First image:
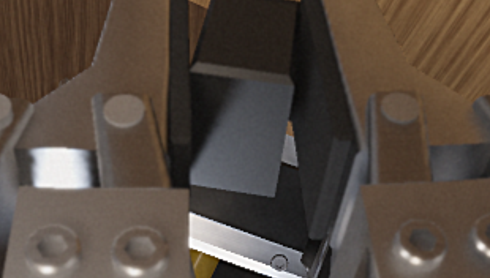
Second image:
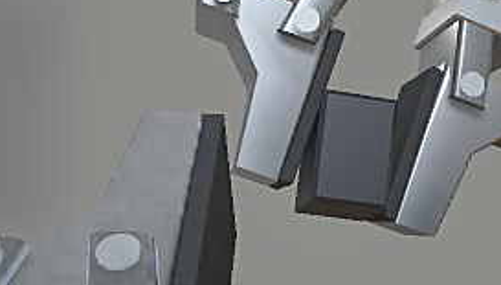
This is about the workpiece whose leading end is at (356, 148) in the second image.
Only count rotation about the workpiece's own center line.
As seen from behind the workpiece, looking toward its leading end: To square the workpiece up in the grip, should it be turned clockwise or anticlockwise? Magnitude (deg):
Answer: anticlockwise, 12°
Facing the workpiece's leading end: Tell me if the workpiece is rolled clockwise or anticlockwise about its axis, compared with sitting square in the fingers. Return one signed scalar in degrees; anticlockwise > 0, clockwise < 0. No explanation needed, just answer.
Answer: 12
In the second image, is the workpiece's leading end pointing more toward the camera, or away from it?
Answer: toward
